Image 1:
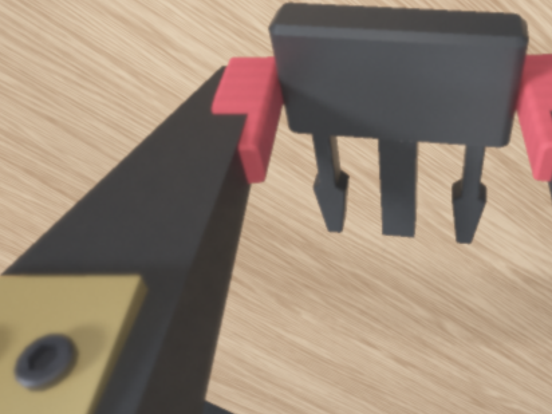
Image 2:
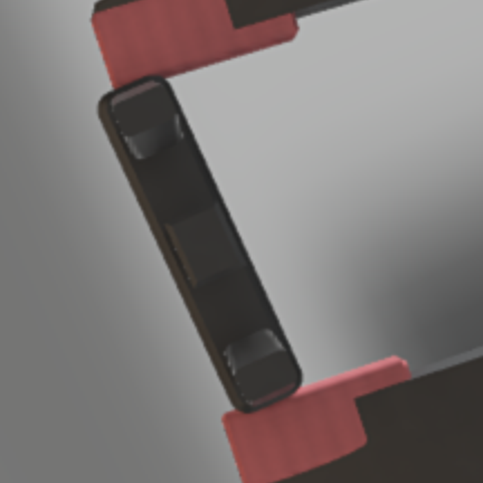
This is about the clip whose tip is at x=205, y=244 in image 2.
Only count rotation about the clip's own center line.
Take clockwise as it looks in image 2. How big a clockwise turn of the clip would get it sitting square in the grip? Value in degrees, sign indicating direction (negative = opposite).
7
